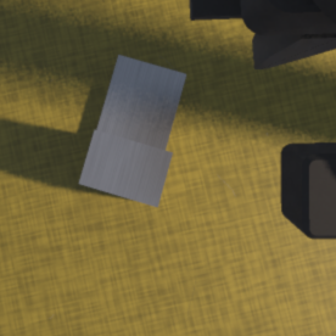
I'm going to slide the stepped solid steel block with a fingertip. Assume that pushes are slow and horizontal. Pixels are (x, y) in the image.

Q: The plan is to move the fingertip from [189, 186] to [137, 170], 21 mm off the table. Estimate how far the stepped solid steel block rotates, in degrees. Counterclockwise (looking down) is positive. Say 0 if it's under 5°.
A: -8

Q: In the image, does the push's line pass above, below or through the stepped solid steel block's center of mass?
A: Below it

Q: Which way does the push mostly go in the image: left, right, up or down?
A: left
